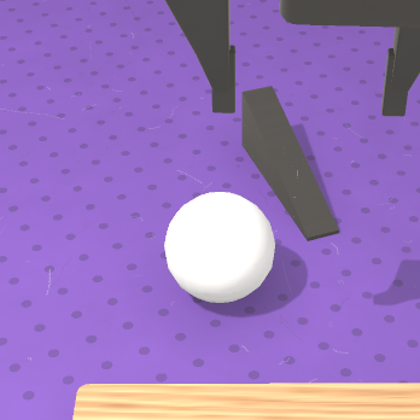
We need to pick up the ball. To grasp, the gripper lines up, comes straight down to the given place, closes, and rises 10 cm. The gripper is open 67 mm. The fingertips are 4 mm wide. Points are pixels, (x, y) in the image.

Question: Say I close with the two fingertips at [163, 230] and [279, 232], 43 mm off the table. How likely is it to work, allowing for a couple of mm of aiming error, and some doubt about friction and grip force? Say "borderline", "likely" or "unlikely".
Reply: borderline
